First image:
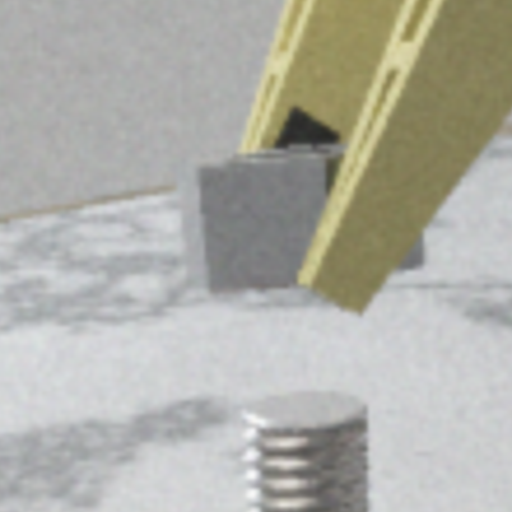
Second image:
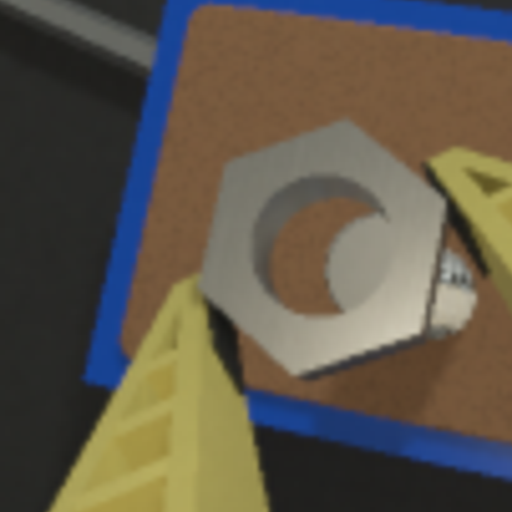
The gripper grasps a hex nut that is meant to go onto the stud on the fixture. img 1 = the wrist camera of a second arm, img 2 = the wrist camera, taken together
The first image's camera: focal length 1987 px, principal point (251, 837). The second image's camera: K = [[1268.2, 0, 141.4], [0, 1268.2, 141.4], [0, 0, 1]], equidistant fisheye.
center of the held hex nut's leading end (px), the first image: (303, 274)
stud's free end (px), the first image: (305, 406)
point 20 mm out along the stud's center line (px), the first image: (298, 240)
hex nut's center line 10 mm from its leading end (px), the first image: (297, 185)
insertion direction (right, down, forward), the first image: [0.05, 0.88, 0.46]
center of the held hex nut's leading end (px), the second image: (335, 263)
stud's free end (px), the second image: (380, 269)
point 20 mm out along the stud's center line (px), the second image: (349, 254)
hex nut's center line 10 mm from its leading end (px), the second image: (325, 250)
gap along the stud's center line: 16.5 mm
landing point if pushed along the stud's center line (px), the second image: (362, 275)
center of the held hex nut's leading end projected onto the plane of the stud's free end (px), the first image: (308, 412)

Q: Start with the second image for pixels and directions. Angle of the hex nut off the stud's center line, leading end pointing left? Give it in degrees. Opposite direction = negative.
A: 6

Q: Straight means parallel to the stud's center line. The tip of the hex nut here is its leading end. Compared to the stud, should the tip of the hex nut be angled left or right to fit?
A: Right.

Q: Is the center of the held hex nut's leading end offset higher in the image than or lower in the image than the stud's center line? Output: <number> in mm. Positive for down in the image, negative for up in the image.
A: 0.6

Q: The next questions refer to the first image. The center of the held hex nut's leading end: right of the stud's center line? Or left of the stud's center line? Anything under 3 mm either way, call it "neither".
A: neither
